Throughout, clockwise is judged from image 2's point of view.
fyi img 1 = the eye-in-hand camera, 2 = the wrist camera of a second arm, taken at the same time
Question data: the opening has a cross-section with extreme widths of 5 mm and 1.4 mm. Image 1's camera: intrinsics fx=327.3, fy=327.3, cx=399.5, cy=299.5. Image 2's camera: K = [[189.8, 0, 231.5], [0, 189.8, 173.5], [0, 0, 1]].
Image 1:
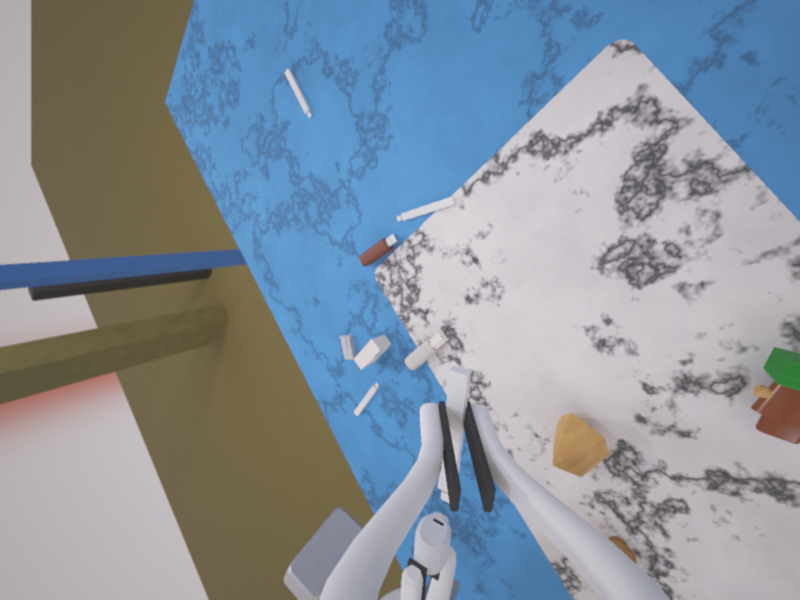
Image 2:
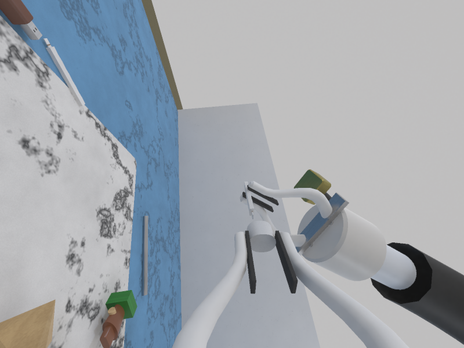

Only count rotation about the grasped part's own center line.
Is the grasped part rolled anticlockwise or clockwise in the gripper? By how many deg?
anticlockwise, 31°
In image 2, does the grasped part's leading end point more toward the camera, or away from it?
toward
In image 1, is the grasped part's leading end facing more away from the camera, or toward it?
away
